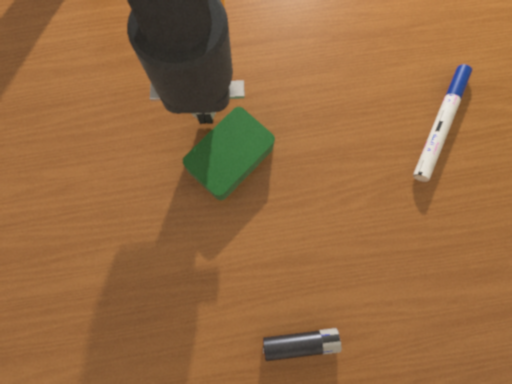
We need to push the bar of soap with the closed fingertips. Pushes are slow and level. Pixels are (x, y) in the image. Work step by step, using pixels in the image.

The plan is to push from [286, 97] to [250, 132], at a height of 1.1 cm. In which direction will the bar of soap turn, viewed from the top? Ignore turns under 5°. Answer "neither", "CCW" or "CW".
Center of mass: [229, 153]
The line of the push goes through the center of mass.
That leaves almost no lever to turn it.
Answer: neither
